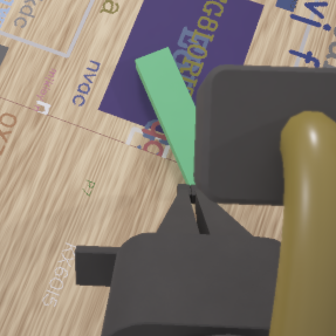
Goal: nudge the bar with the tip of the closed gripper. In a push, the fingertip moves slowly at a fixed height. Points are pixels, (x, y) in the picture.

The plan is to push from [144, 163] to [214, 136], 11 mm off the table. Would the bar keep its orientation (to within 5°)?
No
